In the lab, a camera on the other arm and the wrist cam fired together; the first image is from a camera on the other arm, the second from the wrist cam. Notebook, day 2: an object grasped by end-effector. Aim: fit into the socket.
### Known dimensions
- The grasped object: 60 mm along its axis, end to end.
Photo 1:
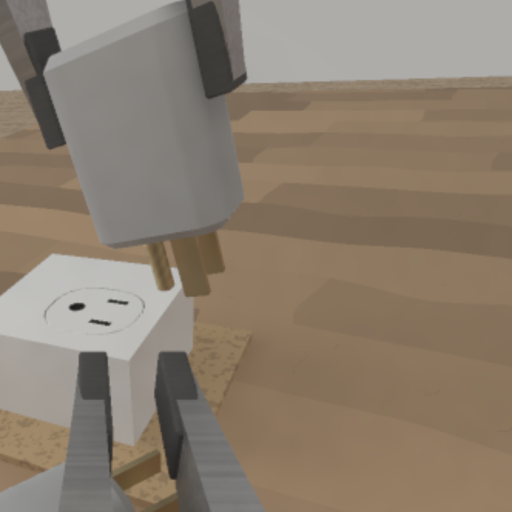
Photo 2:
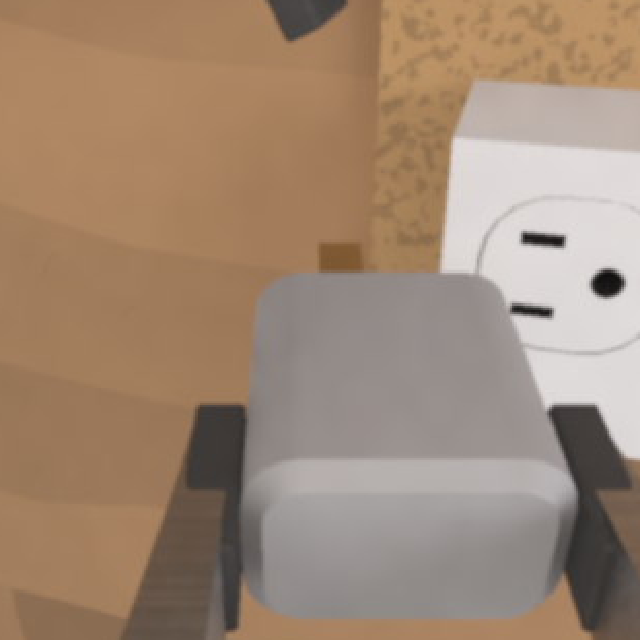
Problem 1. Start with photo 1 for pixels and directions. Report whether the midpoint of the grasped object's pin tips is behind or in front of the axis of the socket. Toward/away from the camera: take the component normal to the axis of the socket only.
In front

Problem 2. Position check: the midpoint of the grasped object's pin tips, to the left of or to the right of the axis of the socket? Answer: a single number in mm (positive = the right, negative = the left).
+26.4

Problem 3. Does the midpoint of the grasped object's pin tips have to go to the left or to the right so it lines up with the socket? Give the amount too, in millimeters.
26.4 mm left

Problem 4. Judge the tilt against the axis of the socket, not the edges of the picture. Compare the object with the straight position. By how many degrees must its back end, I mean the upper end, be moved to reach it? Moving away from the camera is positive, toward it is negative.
-6°

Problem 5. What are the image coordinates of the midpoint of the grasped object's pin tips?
[187, 286]

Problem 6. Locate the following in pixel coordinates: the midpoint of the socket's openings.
[94, 309]

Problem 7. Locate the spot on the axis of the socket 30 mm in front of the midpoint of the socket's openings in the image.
[84, 213]

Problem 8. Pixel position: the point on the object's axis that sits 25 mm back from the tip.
[162, 193]

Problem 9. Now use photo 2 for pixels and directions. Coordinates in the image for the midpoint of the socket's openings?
[569, 279]

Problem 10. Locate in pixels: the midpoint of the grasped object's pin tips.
[371, 283]

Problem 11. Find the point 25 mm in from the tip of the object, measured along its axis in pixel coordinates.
[382, 371]

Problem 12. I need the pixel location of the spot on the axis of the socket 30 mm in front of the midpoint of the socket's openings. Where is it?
[563, 379]

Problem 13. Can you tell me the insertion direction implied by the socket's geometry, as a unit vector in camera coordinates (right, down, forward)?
[0.25, -0.58, 0.78]

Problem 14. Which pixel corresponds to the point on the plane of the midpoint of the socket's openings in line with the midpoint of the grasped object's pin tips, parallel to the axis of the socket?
[387, 246]

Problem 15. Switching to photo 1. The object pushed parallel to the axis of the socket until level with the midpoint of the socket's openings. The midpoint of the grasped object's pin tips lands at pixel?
[186, 329]

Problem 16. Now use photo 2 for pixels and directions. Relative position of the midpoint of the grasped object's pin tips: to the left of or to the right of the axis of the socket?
Left

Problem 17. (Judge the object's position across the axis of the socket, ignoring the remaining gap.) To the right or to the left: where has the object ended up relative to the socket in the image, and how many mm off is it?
To the left, 30.0 mm
